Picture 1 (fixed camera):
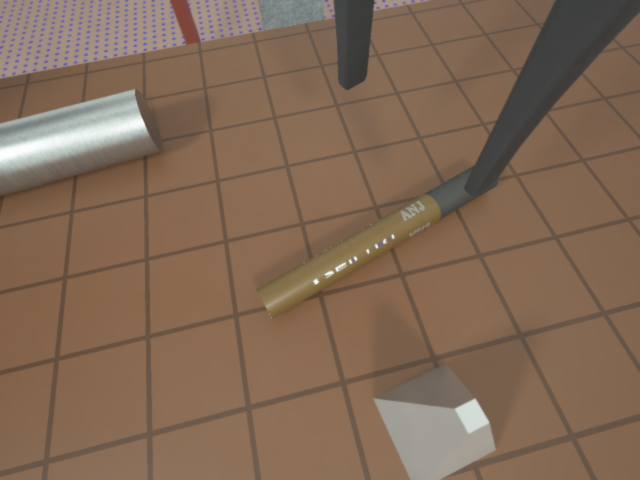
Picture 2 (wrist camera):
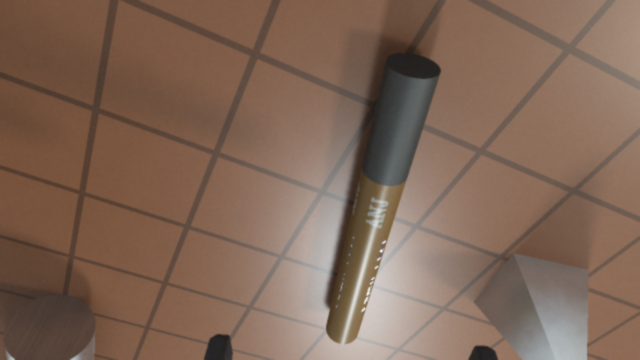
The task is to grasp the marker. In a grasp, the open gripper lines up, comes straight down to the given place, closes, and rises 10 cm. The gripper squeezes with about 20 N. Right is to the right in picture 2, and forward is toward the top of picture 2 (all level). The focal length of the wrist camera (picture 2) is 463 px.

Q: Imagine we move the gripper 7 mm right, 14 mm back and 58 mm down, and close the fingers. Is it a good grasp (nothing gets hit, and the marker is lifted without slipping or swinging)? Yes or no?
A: Yes

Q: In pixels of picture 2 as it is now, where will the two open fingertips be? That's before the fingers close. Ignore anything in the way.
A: (279, 228) and (448, 235)

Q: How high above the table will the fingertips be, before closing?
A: 8 mm

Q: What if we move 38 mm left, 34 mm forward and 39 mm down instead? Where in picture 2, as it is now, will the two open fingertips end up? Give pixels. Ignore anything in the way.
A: (111, 159) and (334, 169)

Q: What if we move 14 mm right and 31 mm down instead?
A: (289, 258) and (491, 267)
